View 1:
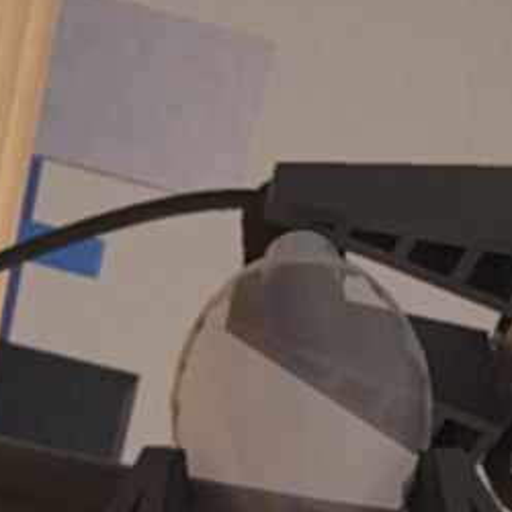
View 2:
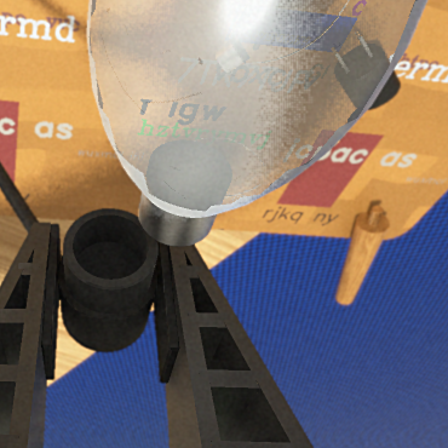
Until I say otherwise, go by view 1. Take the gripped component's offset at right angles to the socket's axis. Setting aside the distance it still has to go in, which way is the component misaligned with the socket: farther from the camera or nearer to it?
Nearer
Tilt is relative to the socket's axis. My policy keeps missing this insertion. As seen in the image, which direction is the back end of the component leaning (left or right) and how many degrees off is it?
Left, 4 degrees
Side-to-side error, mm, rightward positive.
1.3 mm
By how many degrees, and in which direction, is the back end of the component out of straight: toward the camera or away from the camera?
6°, toward the camera
